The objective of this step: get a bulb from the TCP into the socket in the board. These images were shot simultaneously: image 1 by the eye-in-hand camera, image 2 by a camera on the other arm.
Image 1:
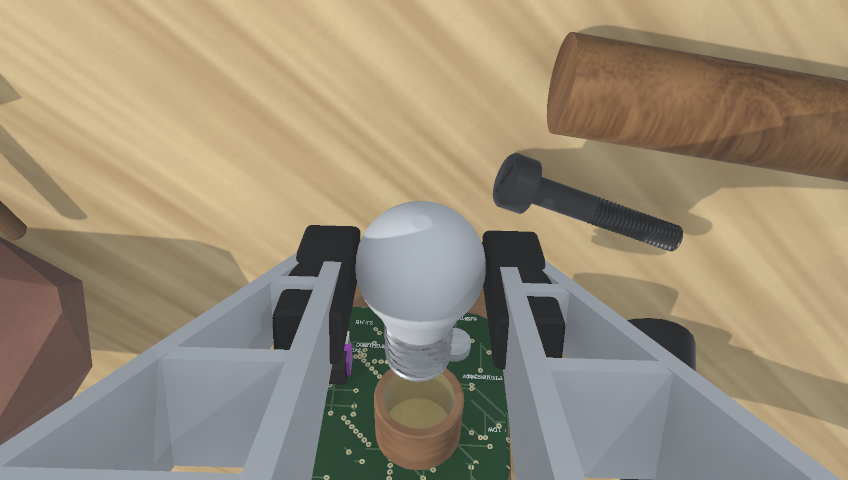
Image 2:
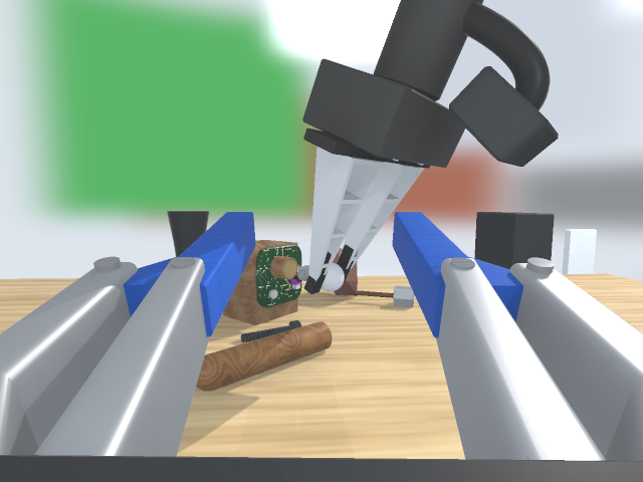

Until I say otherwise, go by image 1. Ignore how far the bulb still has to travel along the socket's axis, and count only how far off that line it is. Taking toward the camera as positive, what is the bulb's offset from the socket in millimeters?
-2 mm
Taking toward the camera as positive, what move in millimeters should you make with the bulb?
2 mm
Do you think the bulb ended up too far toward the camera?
No
